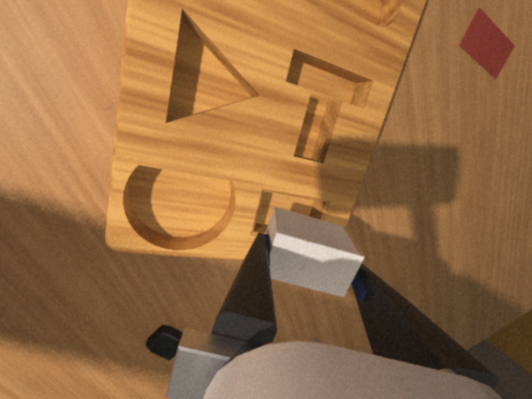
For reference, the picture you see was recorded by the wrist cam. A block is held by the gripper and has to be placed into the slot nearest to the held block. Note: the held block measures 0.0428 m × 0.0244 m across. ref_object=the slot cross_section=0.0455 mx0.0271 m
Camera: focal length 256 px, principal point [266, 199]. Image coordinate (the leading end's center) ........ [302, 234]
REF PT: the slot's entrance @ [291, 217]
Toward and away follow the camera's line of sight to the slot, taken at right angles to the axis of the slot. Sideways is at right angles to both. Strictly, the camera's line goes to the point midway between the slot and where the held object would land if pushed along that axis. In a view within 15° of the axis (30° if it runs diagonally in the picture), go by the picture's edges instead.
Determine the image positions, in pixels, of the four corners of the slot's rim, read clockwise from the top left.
[264, 192], [327, 202], [315, 239], [254, 233]

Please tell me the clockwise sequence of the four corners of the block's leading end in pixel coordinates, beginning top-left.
[274, 206], [345, 226], [329, 261], [261, 242]

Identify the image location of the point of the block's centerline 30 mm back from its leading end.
[311, 264]

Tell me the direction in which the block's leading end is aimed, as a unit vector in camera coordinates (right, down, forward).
[0.00, -0.35, 0.94]

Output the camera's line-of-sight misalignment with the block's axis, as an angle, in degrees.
29°

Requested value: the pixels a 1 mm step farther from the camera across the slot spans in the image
1.3

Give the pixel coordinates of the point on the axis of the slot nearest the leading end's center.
[304, 229]

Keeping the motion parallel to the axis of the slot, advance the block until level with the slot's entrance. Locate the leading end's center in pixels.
[290, 221]

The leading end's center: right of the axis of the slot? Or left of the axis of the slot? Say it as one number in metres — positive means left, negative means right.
0.0027

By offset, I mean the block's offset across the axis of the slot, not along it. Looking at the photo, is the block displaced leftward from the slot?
Yes

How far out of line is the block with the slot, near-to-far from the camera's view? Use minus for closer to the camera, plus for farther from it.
+1.6 mm

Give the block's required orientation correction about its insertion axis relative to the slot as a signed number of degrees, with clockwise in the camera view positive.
-2°

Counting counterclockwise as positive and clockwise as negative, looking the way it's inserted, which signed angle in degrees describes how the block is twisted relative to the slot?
-2°

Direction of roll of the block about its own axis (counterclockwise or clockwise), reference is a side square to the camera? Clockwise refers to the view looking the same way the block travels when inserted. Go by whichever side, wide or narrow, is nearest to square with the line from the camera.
Clockwise

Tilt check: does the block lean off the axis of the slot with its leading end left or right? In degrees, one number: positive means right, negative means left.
13

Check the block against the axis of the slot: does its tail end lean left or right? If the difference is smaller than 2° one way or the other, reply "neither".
Left
